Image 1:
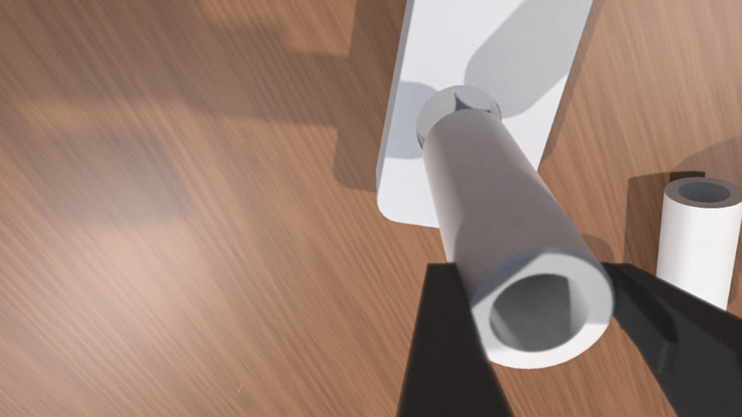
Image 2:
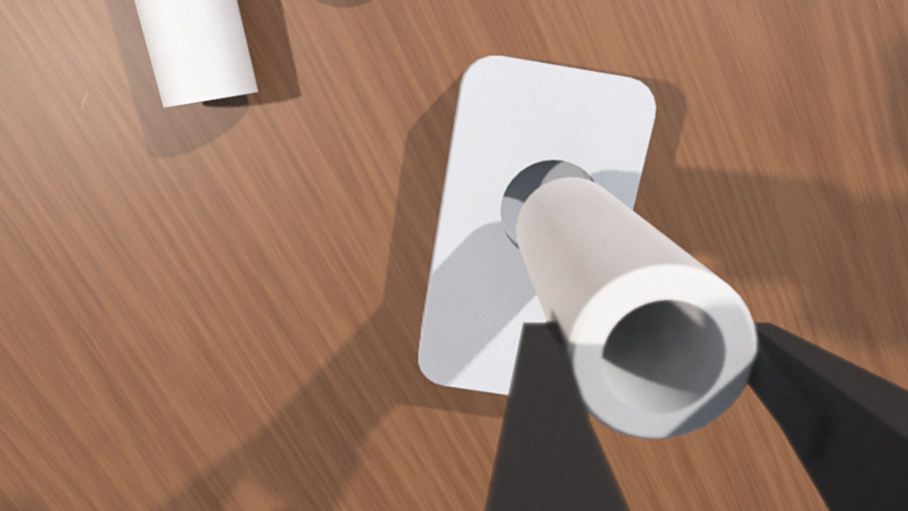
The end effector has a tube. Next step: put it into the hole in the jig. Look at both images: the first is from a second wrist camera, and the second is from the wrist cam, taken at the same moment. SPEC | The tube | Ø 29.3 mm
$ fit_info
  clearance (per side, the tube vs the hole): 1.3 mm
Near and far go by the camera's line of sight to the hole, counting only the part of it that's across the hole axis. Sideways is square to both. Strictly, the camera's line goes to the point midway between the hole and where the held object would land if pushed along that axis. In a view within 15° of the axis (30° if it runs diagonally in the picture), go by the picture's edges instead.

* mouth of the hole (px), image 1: [459, 127]
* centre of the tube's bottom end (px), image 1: [466, 151]
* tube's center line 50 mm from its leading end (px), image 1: [499, 226]
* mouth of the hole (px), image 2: [551, 210]
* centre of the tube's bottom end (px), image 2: [568, 229]
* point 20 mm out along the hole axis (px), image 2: [561, 225]
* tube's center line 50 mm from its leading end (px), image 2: [611, 286]
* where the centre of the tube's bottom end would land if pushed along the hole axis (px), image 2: [555, 210]
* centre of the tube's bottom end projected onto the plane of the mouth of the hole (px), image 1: [455, 127]

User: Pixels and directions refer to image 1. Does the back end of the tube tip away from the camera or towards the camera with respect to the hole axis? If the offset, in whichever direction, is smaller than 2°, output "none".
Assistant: none
